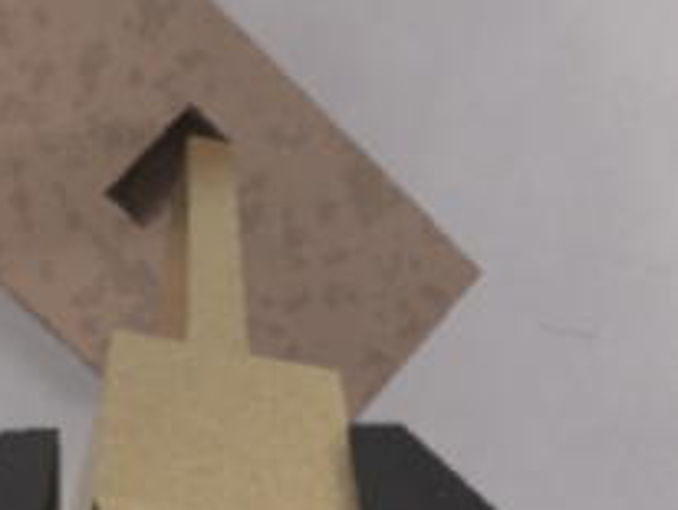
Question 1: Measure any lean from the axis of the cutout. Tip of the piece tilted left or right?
Right

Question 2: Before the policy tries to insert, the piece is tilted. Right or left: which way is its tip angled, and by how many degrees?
Right, 12 degrees

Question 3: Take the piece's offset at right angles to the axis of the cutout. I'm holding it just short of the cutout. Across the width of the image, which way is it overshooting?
To the right.

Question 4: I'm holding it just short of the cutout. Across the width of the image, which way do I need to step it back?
To the left.

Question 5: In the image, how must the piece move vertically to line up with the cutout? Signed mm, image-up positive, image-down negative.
+1.9 mm

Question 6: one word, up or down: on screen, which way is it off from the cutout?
down

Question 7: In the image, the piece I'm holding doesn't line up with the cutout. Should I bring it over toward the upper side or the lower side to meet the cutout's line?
upper

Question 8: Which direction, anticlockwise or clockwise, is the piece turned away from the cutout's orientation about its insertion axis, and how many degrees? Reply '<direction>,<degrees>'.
anticlockwise,34

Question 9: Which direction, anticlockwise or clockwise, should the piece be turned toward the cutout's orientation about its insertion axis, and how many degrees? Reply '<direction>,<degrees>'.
clockwise,34

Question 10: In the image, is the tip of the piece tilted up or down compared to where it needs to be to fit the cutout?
up

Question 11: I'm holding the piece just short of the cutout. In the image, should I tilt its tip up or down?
Down
